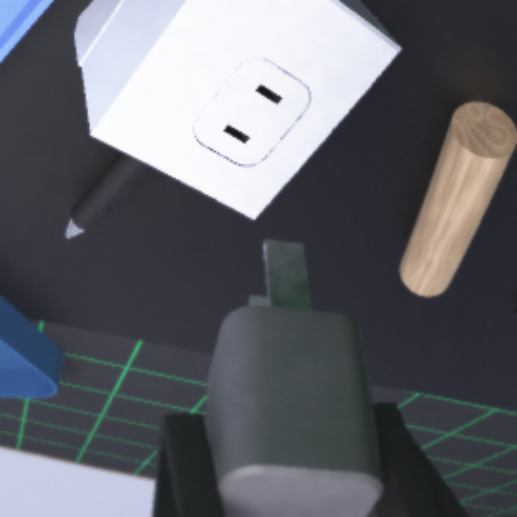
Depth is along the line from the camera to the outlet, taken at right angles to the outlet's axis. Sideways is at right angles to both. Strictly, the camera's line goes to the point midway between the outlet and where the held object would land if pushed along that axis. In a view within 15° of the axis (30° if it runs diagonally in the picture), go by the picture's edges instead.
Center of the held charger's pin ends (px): (274, 271)
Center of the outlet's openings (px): (252, 114)
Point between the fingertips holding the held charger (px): (279, 424)
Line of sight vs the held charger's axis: 44°
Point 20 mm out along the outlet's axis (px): (273, 161)
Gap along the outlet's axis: 62.8 mm
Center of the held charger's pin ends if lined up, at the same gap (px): (330, 299)
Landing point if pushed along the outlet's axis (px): (207, 89)
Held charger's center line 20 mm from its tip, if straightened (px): (304, 361)
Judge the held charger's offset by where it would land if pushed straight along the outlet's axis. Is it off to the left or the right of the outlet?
left
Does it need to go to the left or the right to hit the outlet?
right
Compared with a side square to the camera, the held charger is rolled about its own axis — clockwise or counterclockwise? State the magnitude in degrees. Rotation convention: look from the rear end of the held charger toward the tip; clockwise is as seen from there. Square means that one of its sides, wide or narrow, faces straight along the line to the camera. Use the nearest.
16° clockwise
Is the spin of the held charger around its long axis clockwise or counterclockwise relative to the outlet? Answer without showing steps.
Counterclockwise
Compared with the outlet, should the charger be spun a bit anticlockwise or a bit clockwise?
clockwise
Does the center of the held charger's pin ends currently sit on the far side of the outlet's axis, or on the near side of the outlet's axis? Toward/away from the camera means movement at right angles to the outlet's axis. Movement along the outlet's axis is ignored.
Near side
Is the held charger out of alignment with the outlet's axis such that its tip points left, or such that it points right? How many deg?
9° right
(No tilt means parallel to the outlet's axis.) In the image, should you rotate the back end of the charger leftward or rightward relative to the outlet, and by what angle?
Rightward, 9°
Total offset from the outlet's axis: 13.3 mm
